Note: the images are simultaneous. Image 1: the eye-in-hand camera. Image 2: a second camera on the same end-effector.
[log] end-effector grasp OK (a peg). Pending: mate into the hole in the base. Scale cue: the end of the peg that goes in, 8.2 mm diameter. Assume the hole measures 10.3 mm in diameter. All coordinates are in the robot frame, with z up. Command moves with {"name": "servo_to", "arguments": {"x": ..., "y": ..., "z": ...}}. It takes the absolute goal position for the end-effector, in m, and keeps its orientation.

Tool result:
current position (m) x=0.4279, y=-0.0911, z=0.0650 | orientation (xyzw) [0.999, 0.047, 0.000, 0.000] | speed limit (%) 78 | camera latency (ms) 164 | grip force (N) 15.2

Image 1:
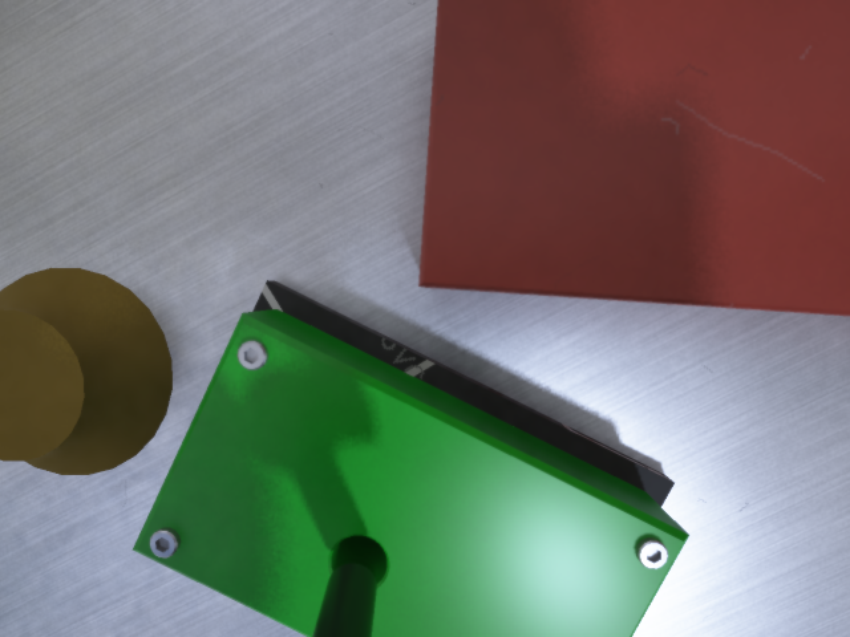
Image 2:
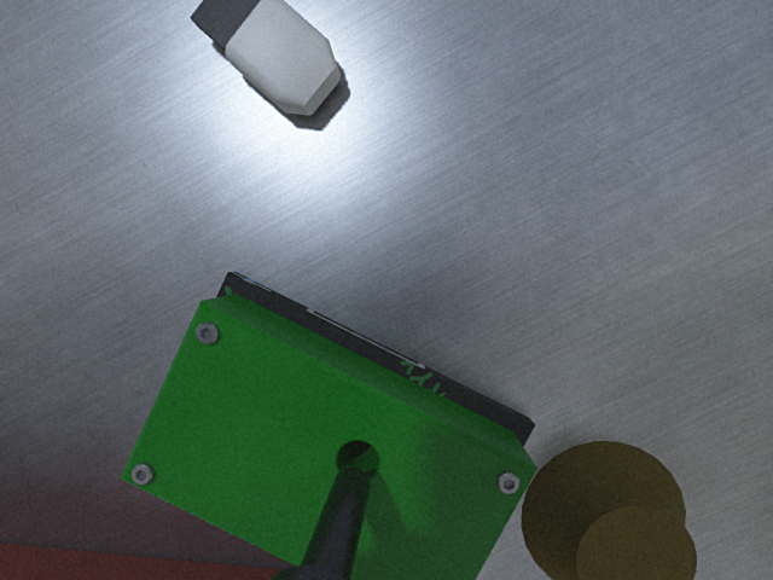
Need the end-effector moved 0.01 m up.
{"name": "servo_to", "arguments": {"x": 0.4279, "y": -0.0911, "z": 0.0750}}
